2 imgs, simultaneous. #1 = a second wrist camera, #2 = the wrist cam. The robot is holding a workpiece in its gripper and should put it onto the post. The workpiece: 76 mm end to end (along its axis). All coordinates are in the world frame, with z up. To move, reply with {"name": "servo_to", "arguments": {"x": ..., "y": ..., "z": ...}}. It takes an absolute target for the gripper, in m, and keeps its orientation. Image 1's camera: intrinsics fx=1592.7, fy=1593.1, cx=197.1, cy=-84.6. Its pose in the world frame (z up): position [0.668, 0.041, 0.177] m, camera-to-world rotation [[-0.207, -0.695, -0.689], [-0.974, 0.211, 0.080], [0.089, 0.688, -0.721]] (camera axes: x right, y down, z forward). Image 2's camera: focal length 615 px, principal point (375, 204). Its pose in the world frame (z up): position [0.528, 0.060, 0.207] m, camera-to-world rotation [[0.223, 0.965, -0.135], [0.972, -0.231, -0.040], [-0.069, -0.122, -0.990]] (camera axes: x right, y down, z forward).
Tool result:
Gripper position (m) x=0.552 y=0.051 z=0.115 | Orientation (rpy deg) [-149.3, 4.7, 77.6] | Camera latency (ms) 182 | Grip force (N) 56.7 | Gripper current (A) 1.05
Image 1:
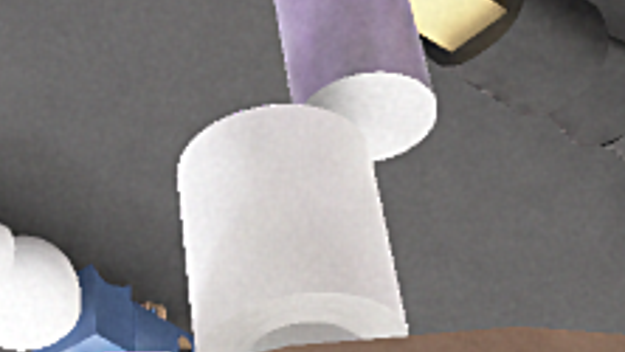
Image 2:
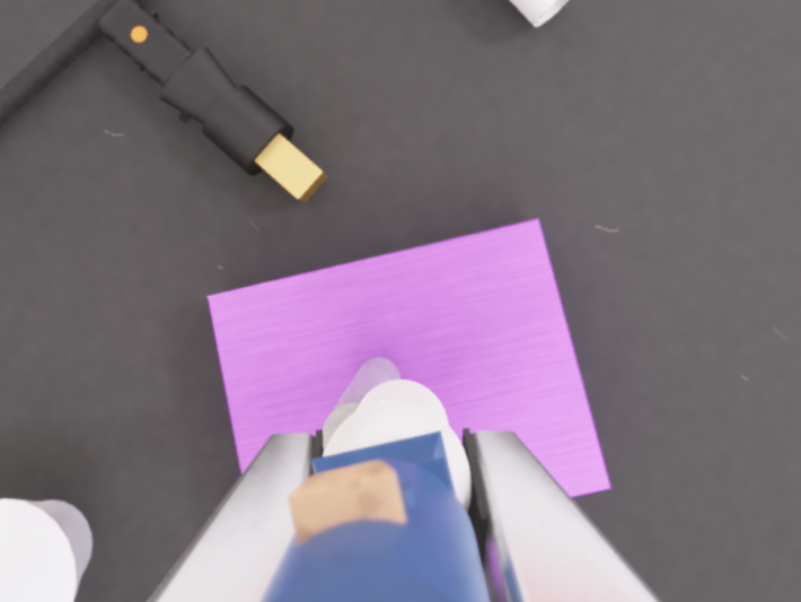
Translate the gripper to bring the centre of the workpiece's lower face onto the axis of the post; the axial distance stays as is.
{"name": "servo_to", "arguments": {"x": 0.553, "y": 0.042, "z": 0.115}}
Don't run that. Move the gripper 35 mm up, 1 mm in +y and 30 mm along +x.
{"name": "servo_to", "arguments": {"x": 0.582, "y": 0.052, "z": 0.150}}
